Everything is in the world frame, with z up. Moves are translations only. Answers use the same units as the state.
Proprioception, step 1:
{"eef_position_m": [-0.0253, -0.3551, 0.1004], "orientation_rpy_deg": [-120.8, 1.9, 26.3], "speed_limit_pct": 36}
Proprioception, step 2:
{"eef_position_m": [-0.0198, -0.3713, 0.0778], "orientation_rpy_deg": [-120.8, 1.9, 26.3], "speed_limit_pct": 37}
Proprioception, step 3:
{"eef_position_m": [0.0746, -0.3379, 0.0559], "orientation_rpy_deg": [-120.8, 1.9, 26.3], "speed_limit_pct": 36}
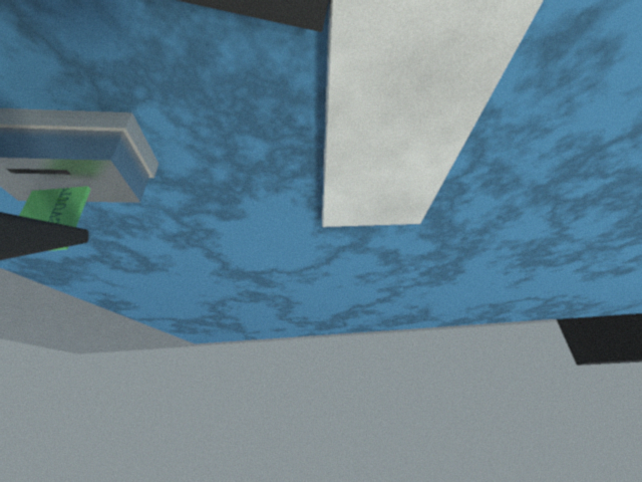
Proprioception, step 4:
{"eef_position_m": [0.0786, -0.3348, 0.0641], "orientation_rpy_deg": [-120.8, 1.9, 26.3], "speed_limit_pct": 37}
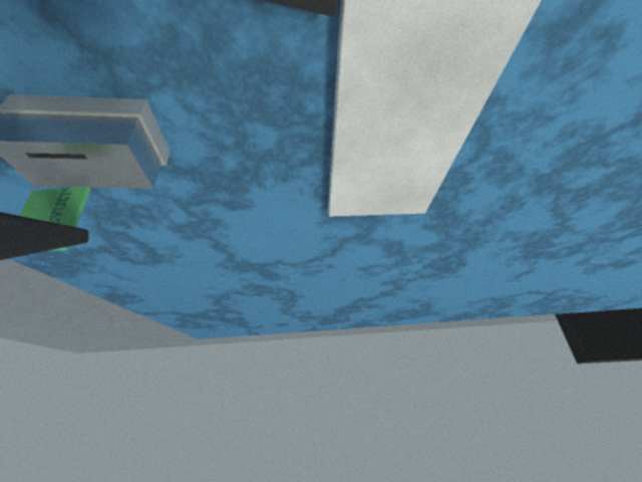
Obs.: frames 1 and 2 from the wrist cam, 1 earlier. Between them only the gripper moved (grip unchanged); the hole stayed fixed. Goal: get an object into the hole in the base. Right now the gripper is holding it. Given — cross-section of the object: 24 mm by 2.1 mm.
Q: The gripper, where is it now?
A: [0.0786, -0.3348, 0.0641]

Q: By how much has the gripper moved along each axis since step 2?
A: [0.0984, 0.0365, -0.0137]

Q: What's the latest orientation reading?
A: [-120.8, 1.9, 26.3]

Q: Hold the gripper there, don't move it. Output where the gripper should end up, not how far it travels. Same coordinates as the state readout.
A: [0.0786, -0.3348, 0.0641]
